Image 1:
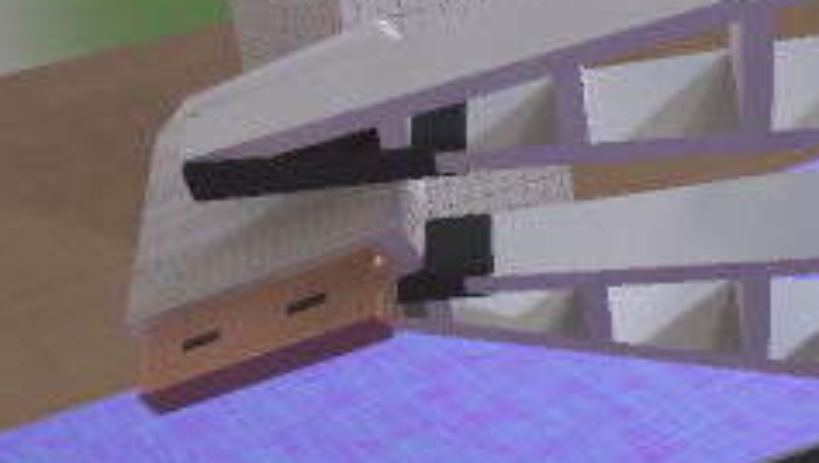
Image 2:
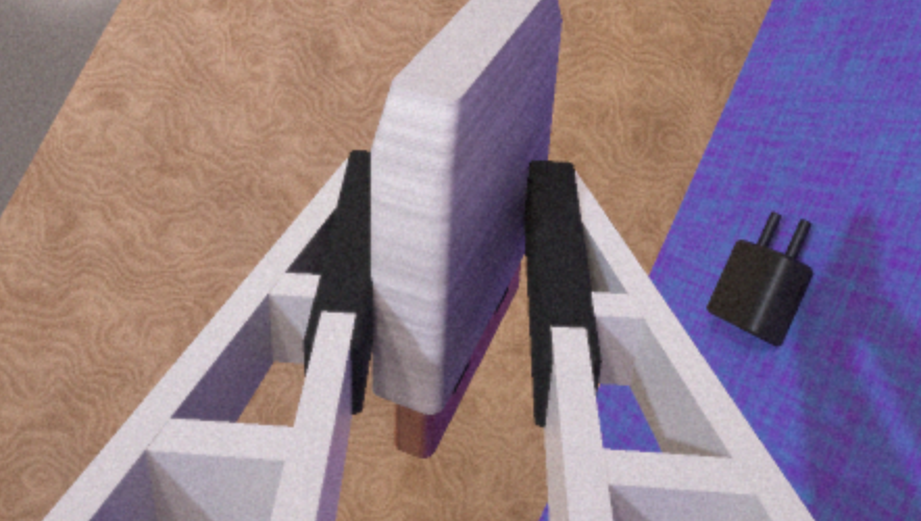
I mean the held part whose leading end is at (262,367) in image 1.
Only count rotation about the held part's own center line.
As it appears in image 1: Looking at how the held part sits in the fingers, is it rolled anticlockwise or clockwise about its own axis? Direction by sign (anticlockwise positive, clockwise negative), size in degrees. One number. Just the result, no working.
+20.0
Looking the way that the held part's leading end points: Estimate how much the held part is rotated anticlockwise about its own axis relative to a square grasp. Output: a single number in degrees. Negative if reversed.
-20.0
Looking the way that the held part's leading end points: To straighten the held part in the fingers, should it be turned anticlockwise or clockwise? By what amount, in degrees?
Anticlockwise, 20.0°
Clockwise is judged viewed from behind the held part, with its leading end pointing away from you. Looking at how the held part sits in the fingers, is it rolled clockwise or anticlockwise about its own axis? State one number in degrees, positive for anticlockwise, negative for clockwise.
-20.0
